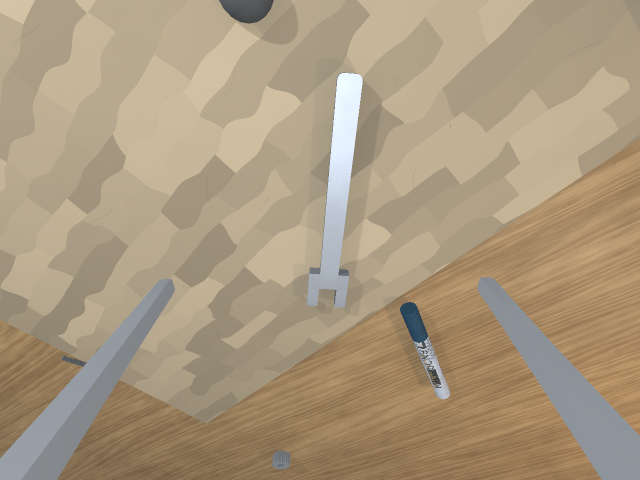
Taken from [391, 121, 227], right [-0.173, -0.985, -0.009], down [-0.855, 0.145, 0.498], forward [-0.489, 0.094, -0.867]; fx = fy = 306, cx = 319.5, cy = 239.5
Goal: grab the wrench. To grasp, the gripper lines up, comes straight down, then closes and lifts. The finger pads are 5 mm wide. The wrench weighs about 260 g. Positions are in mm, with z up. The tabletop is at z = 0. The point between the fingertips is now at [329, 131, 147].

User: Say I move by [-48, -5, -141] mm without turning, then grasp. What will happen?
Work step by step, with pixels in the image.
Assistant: Open fingertips: [277, 221] and [402, 220]
Their height above the table: 6 mm
Way in: clear.
The fingers overlap it by 3 mm from their tips.
Width at the pads: 15 mm
Once gripped, the pads press on it about 5° from head-on.
Weight: about 260 g
Center of mass: [334, 221], 1 mm horizontally from the middle of where it's gripped
The pads can hold that.
Answer: It's held firmly, and lifts cleanly.

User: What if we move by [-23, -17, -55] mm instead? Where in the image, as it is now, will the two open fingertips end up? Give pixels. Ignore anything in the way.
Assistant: [267, 248] and [462, 246]

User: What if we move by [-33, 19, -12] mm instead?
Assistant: [175, 332] and [412, 332]

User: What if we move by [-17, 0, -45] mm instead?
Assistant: [227, 254] and [434, 252]

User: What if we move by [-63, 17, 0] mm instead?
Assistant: [195, 401] and [426, 401]

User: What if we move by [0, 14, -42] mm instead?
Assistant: [183, 231] and [406, 229]

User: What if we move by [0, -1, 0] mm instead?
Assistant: [176, 283] and [482, 282]

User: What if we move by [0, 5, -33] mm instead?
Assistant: [194, 237] and [431, 235]

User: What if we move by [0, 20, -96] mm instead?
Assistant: [209, 190] and [374, 189]
